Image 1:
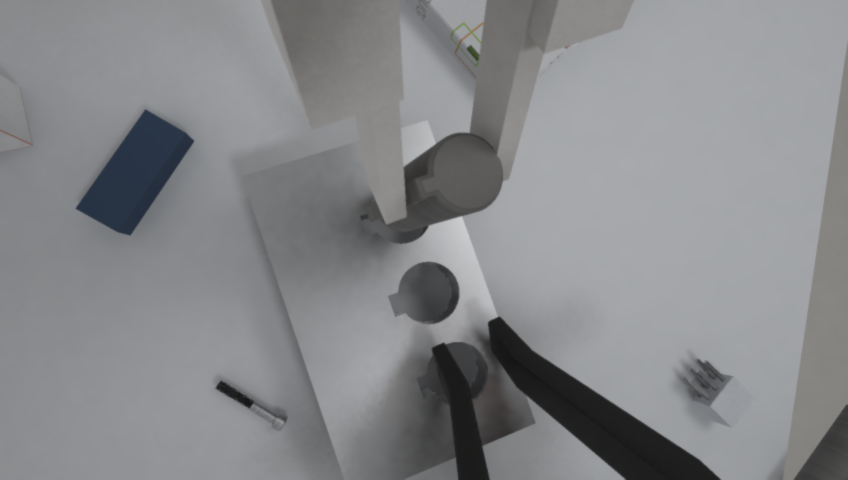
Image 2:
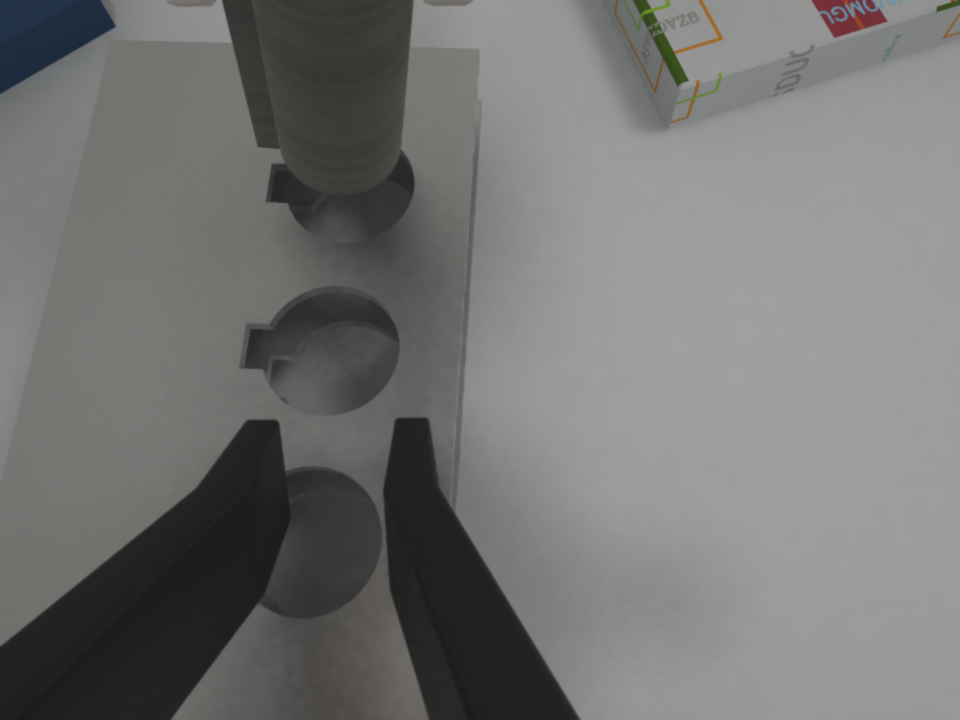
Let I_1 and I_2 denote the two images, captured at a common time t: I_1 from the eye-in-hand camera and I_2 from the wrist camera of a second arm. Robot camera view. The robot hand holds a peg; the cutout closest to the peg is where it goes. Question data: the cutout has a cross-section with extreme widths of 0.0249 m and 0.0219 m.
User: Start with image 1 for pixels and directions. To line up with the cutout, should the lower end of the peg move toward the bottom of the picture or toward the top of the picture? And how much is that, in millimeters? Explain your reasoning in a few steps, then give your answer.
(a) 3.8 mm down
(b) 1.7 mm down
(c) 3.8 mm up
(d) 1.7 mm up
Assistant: Tip at (401, 203), cutout at (401, 212)
Gap along the axis ≈ 9.5 mm
Pushed straight in, it lands at (399, 208)
Its miss has a component of 4.9 px toward the top of the picture
Scale that way ≈ 2.81 px/mm
Offset = 4.9 / 2.81 = 1.7 mm
Final answer: b
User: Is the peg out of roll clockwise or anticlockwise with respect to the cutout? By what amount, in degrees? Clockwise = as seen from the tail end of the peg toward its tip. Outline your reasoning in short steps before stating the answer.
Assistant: Across its tip, its midline runs from (393, 179) to (410, 227)
Matched to the cutout, that would run from (393, 179) to (409, 227)
So it's rolled about 2° anticlockwise
Final answer: 2 deg anticlockwise
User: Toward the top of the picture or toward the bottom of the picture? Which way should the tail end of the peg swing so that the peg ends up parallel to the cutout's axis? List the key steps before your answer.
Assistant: Tip at (401, 203)
50 mm back along its center line: (459, 175)
If it were straight, that would be at (422, 167)
The difference has a component of 6.1 px toward the bottom of the picture
At about 4.11 px/mm, that's 6.1 / 4.11 = 1.5 mm
Its tail end leans asin(1.5 / 50) = 2° that way, so its tip points toward the top of the picture
Final answer: Up
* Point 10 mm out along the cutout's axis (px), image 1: (404, 208)
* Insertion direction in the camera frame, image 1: [-0.14, 0.10, 0.98]
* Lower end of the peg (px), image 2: (340, 143)
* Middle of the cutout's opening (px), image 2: (350, 185)
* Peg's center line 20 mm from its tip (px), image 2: (337, 71)
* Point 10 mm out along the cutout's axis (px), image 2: (339, 151)
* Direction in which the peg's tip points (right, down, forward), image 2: [-0.13, 0.25, 0.96]
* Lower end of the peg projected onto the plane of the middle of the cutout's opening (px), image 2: (350, 175)
